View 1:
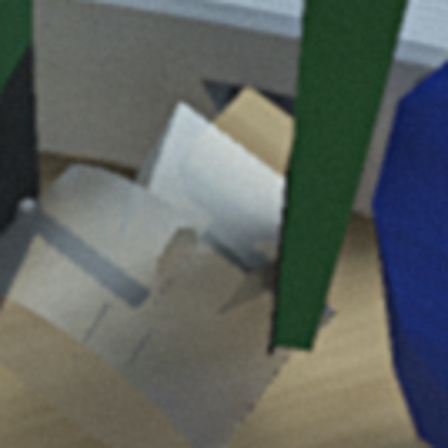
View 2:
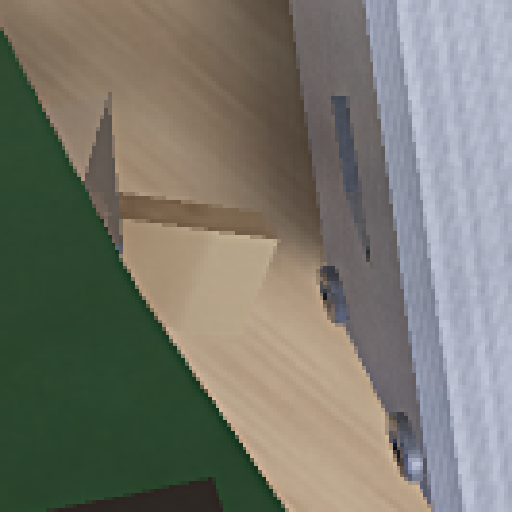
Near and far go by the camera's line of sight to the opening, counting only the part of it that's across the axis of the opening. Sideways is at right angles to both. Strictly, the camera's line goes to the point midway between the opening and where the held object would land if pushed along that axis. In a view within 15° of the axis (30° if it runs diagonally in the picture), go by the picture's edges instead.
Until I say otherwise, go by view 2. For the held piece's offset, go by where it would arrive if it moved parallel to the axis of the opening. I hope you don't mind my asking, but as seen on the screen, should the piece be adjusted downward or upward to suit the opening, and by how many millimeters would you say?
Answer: Upward, 6.2 mm

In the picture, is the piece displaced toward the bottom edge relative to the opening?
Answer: Yes

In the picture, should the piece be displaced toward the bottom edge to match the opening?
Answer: No

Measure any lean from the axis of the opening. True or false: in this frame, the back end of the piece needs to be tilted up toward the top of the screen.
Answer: False

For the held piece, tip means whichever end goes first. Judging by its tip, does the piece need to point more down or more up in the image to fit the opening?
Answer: up

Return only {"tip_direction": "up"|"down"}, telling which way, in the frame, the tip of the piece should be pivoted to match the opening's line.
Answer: {"tip_direction": "up"}
